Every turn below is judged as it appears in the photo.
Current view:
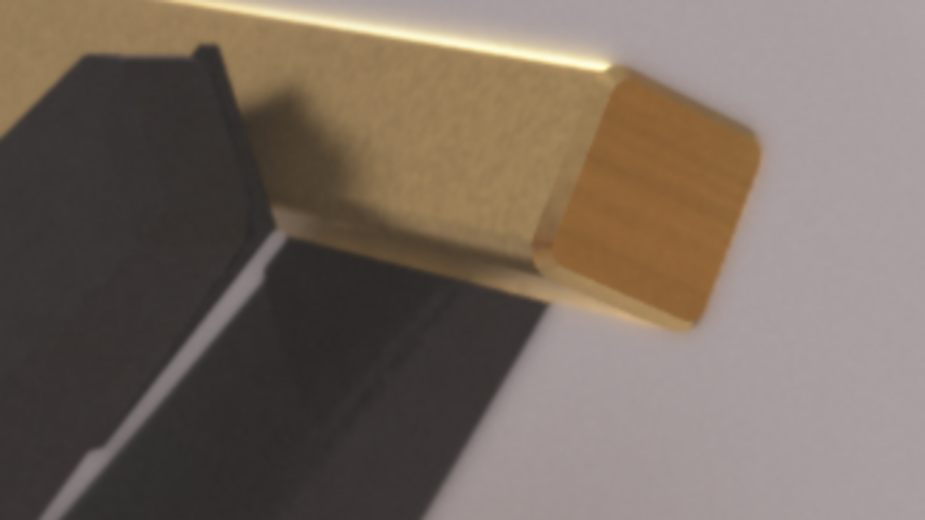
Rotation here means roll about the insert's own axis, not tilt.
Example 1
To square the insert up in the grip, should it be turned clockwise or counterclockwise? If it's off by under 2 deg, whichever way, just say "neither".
counterclockwise
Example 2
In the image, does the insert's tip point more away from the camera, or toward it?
toward
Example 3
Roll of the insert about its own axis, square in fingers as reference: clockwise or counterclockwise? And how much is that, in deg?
22.5 deg clockwise
